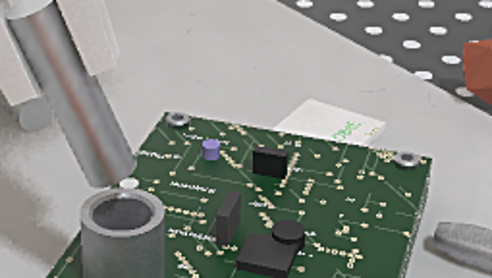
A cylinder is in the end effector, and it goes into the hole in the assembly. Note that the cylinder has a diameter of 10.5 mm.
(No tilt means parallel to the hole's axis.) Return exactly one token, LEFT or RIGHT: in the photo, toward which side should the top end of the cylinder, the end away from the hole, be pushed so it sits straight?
RIGHT
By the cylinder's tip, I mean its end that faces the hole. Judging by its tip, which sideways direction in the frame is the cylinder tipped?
Right
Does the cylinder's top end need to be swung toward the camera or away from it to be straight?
The top end needs to be swung toward the camera.
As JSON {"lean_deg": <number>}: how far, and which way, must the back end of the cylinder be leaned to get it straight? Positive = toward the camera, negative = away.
{"lean_deg": 4}
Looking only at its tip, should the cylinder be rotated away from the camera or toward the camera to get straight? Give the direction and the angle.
Away from the camera, 4°
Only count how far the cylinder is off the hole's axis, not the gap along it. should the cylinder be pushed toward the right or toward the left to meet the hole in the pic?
toward the right
